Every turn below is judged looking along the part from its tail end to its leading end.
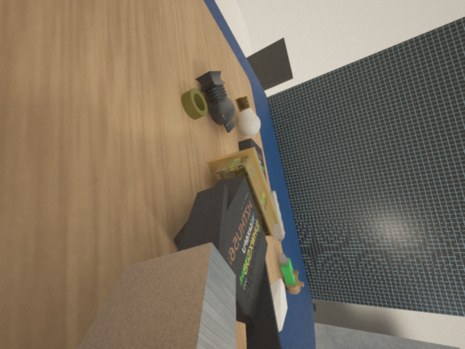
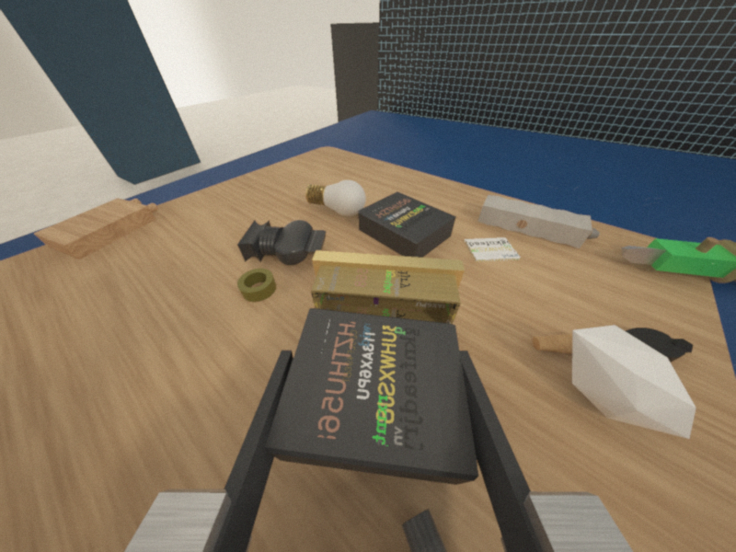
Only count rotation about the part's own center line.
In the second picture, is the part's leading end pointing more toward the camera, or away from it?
Away

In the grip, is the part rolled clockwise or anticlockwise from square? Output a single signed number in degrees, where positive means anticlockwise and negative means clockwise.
-2.9
